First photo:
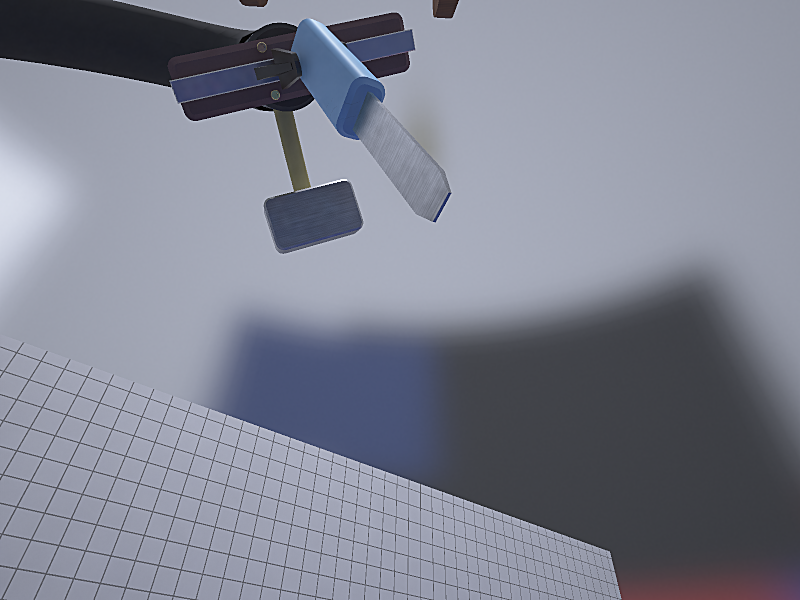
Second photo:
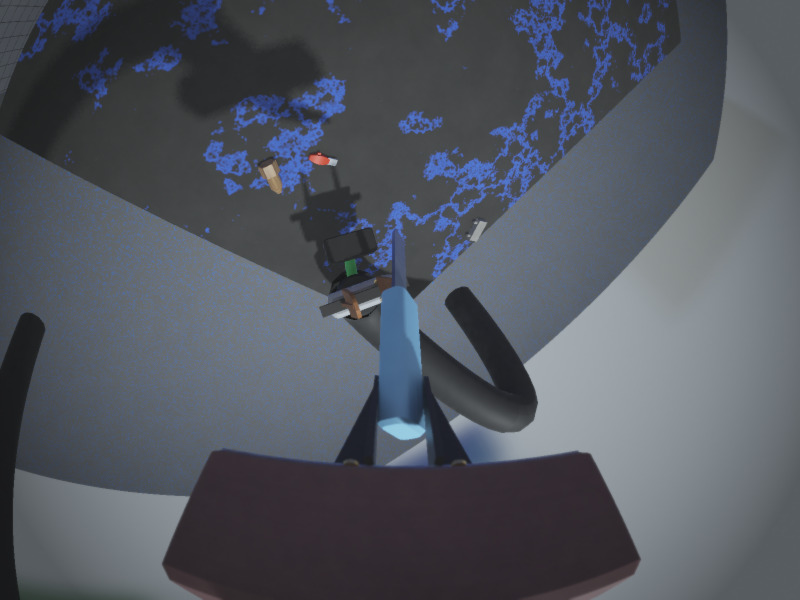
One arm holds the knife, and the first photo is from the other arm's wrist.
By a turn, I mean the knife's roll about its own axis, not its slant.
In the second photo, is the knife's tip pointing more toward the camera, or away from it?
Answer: Away
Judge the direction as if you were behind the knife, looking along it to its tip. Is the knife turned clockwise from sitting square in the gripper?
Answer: No
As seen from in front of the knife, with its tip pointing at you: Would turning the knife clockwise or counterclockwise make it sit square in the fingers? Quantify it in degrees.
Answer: 30 deg counterclockwise
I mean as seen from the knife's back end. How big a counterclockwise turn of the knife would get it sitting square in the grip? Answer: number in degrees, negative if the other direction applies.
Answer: -30
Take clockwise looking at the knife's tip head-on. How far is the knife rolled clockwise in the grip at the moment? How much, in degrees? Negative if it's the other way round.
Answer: 30
